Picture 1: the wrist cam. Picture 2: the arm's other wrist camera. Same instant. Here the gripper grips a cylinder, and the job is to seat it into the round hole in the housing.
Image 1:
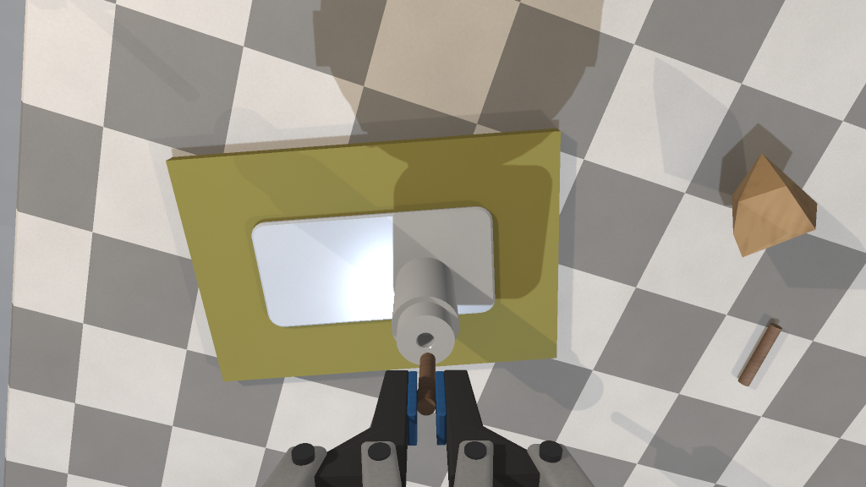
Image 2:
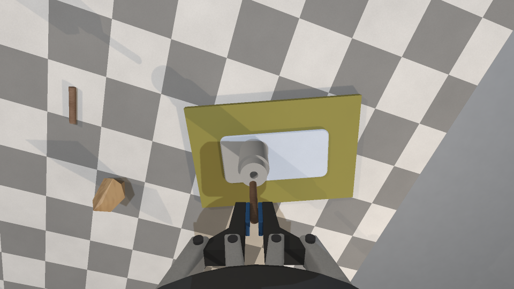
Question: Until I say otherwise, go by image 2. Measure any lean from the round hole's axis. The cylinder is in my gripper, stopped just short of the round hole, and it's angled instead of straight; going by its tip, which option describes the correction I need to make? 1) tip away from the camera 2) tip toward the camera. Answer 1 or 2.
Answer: 1
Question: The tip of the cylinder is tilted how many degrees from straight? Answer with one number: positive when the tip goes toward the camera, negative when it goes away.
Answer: +12°
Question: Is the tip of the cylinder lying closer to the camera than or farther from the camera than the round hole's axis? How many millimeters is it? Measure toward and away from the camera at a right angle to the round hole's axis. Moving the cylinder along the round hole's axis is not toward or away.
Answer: 0.2 mm farther
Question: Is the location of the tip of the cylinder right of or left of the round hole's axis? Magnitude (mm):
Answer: 0.6 mm left
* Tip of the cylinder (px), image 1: [427, 359]
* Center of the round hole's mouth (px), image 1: [425, 340]
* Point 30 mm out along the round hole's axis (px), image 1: [426, 403]
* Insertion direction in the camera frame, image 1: [-0.02, -0.38, 0.93]
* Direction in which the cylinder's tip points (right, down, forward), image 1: [0.00, -0.18, 0.98]
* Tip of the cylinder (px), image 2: [252, 183]
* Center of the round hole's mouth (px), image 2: [253, 175]
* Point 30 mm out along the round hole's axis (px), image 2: [254, 201]
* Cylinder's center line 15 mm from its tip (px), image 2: [253, 201]
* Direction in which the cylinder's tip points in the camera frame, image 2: [-0.04, -0.56, 0.83]
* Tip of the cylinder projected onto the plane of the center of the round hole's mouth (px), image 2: [252, 175]
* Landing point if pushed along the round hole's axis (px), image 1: [427, 340]
